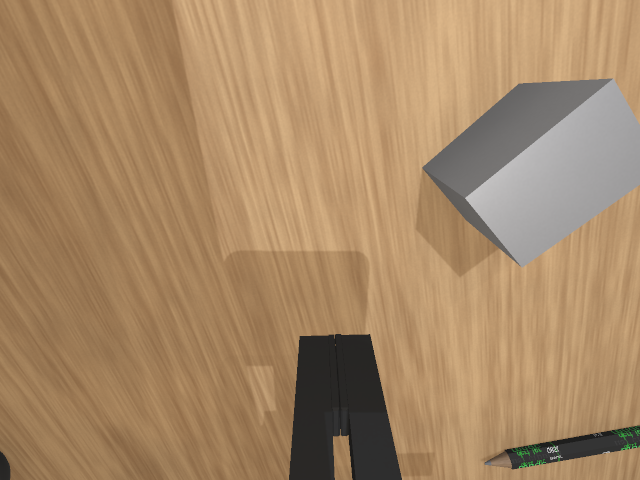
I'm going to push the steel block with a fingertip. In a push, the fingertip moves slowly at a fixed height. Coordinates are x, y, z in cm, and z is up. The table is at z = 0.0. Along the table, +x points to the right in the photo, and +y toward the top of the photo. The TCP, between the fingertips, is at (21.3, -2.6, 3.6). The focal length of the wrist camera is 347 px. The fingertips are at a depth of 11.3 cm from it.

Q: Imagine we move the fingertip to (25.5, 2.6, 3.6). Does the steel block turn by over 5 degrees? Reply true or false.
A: true

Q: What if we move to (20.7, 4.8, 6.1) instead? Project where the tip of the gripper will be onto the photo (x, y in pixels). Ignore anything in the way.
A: (314, 107)
